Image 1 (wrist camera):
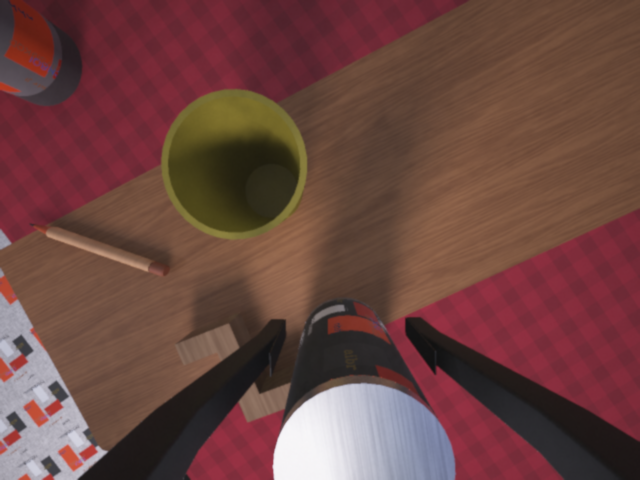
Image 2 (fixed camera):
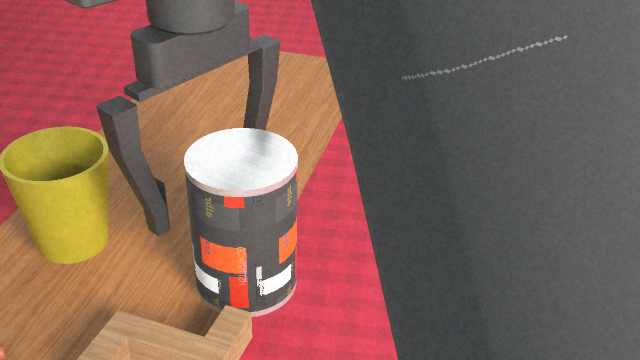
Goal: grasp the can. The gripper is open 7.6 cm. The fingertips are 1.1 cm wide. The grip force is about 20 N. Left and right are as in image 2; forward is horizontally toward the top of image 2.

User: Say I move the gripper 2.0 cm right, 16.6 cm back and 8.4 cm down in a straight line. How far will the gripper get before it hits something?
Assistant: About 1.2 cm
